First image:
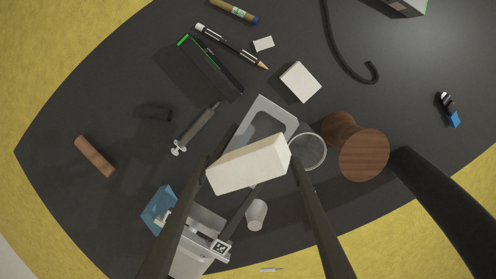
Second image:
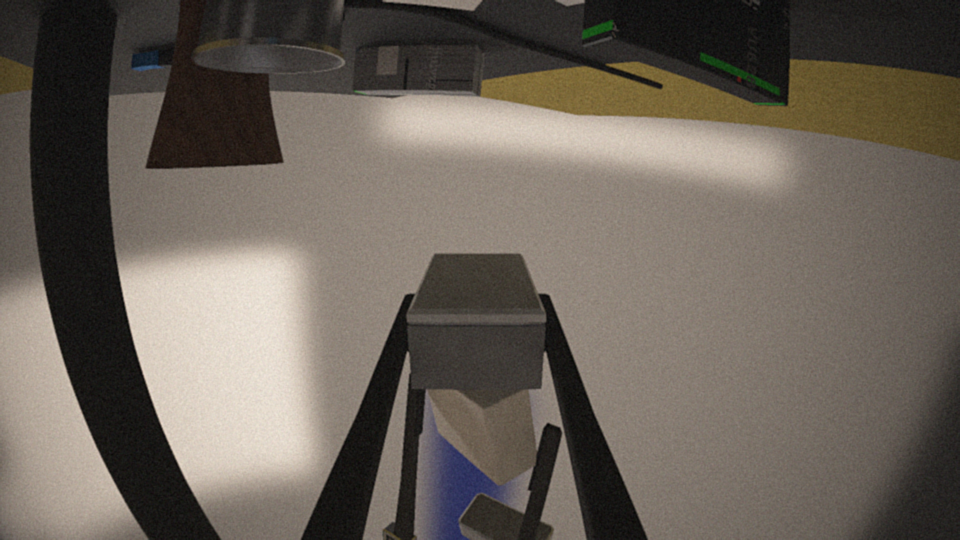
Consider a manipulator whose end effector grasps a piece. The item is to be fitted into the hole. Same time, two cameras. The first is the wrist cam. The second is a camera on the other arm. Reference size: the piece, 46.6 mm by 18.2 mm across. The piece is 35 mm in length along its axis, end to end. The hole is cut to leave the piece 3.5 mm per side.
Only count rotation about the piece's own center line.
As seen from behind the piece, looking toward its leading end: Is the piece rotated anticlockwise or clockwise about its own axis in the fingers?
Anticlockwise

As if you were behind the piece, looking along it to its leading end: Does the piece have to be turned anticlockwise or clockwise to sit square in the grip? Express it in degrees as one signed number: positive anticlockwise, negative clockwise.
-25

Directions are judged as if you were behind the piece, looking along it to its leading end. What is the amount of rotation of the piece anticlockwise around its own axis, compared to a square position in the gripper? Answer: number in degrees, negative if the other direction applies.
25

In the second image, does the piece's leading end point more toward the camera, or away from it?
Toward
